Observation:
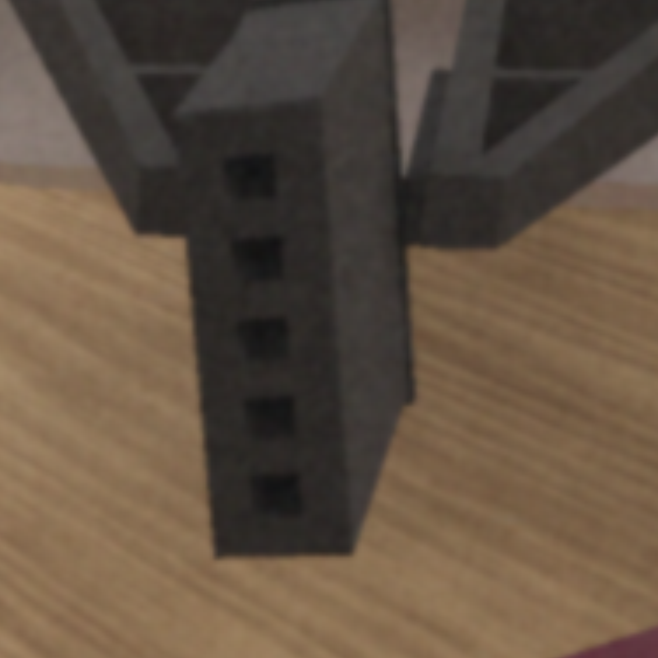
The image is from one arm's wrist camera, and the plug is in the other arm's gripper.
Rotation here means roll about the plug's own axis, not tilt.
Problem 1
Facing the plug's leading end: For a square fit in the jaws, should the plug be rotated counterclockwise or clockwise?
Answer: clockwise

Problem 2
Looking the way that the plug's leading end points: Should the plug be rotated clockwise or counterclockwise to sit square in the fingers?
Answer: counterclockwise

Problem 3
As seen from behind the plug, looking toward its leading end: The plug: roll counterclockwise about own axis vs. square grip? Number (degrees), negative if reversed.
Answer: -9

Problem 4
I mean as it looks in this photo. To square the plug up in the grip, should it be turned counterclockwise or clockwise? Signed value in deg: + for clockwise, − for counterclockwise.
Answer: 9
